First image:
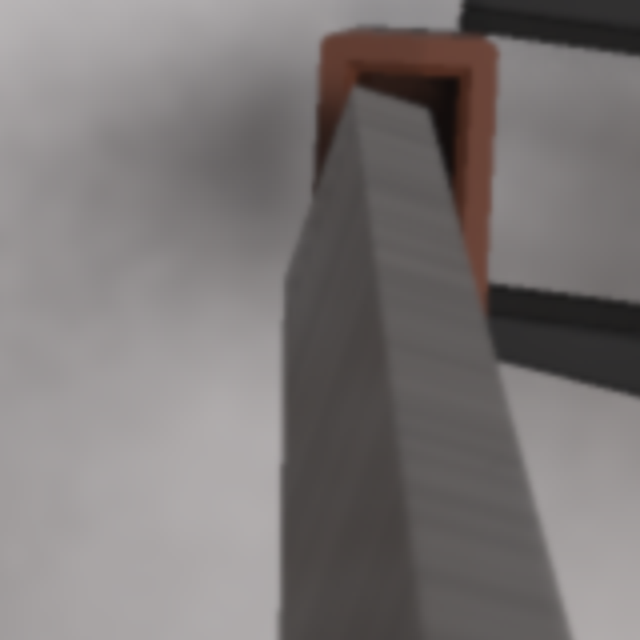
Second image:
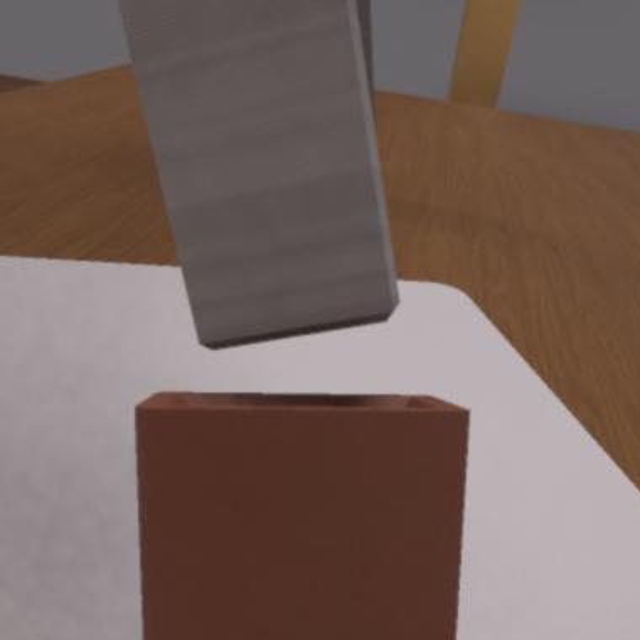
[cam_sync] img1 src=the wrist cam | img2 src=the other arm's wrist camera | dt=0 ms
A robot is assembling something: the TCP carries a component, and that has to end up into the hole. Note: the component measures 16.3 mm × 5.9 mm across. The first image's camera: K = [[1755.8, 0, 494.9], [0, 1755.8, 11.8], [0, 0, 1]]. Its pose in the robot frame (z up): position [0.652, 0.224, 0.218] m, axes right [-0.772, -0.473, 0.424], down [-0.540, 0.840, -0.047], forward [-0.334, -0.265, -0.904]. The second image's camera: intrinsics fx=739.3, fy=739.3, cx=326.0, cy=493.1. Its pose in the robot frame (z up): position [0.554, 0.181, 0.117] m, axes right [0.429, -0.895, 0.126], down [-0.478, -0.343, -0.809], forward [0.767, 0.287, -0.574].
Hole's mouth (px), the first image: [402, 191]
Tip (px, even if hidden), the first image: [354, 192]
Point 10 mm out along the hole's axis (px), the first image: [399, 205]
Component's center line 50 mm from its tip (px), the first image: [389, 519]
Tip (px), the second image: [302, 332]
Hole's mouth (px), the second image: [300, 400]
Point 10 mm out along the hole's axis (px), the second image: [302, 272]
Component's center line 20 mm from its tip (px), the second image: [252, 68]
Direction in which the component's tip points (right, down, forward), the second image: [0.18, 0.93, 0.32]
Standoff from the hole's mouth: 5.4 mm
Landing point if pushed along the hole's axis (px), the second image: [301, 396]
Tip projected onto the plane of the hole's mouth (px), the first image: [358, 185]
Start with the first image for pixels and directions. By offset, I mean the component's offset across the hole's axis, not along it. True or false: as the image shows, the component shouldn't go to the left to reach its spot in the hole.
True
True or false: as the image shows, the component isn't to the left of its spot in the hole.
False
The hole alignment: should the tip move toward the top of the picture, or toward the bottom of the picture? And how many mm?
Down, 0.5 mm
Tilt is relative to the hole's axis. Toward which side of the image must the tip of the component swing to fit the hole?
Right
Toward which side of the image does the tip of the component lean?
Left
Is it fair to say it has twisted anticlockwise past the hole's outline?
No
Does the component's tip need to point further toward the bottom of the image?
Yes
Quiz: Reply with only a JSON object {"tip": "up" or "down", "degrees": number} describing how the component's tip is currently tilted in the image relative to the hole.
{"tip": "up", "degrees": 12}
